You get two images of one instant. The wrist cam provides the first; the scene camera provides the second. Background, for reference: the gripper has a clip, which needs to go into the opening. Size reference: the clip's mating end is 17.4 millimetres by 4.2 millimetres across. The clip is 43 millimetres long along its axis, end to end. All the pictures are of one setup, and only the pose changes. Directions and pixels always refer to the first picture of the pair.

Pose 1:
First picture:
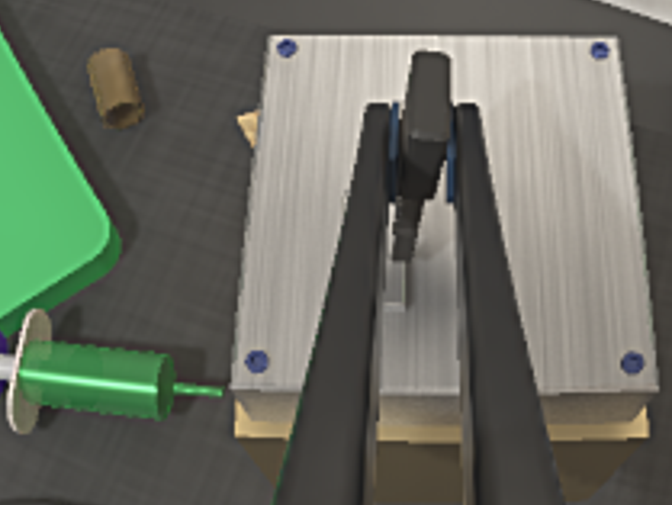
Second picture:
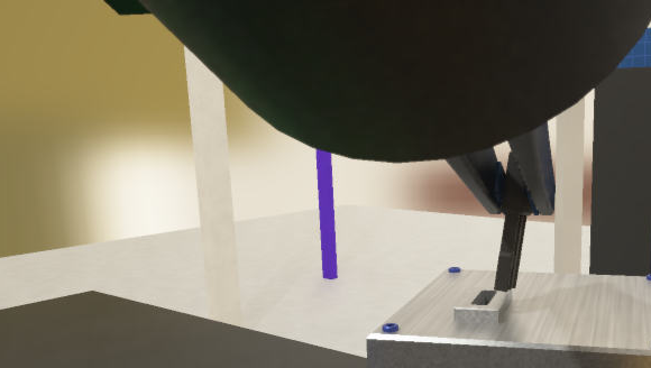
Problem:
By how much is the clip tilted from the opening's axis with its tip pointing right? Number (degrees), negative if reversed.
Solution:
-8
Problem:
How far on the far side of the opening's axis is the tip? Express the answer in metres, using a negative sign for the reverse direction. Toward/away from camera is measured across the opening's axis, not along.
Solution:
0.002

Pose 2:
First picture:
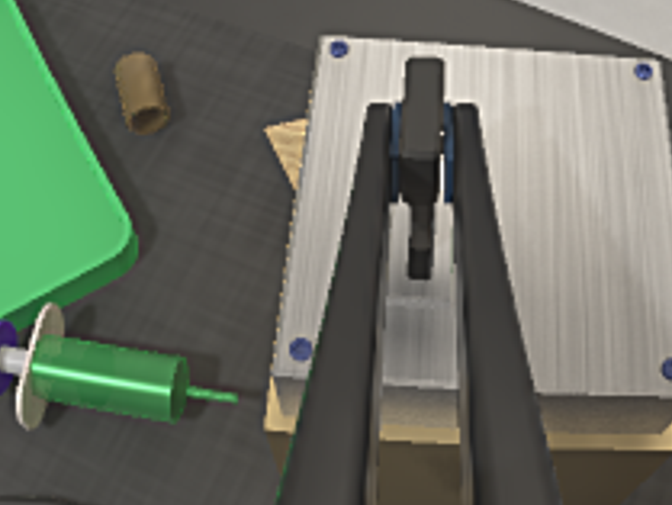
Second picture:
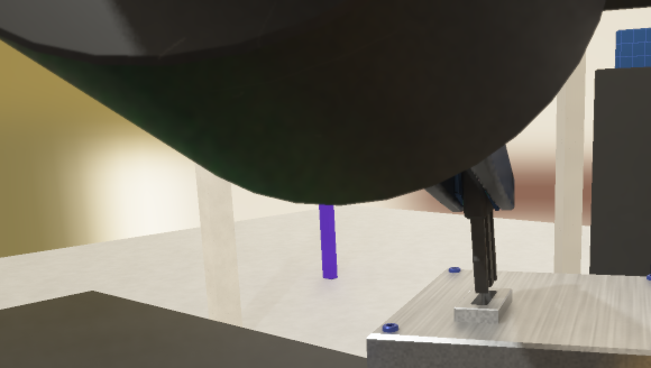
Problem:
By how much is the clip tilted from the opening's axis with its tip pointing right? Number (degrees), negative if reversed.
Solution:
2
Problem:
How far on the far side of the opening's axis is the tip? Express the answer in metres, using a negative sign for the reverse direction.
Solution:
0.005

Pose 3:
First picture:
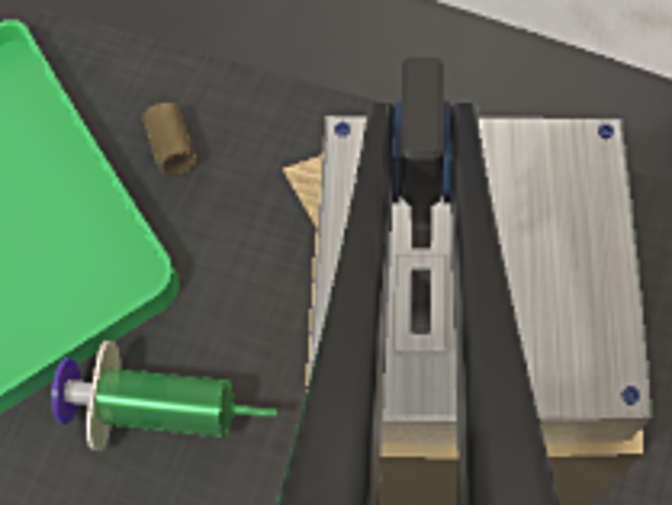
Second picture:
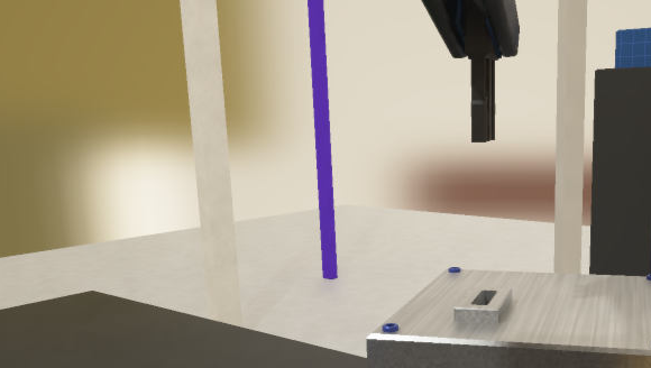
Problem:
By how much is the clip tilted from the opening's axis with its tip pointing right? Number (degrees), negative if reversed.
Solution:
0
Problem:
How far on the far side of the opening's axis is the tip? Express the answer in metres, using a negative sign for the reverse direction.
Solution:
0.000

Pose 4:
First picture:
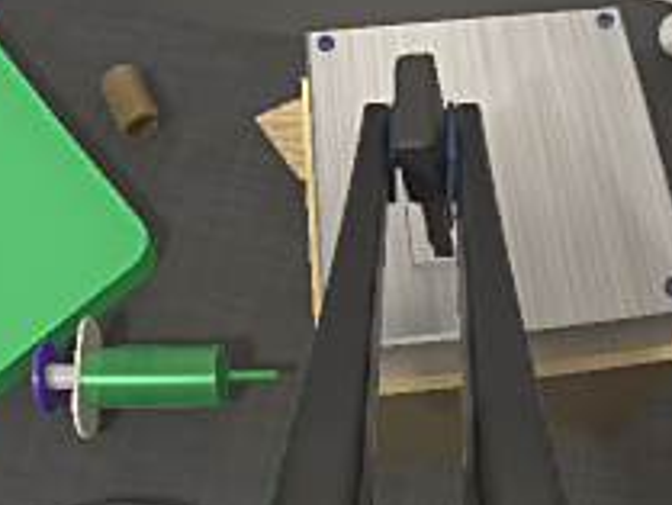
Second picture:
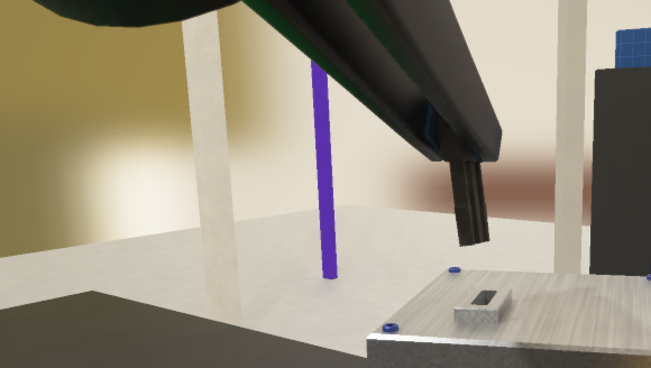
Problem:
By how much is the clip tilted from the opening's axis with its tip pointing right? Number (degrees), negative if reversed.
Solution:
9
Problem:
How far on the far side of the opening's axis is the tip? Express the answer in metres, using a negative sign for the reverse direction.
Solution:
-0.014

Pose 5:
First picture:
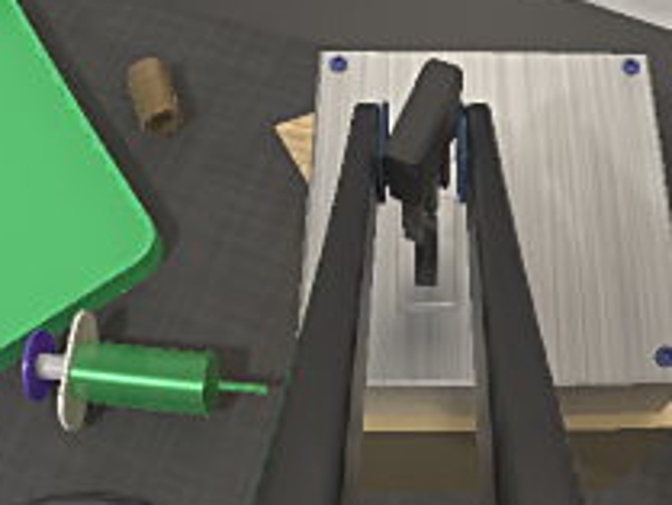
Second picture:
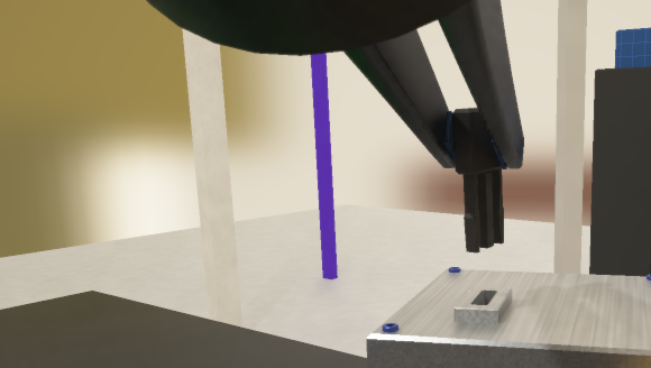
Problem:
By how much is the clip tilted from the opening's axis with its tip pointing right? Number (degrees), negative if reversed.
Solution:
1
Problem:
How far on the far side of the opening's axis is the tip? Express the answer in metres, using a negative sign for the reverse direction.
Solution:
0.002
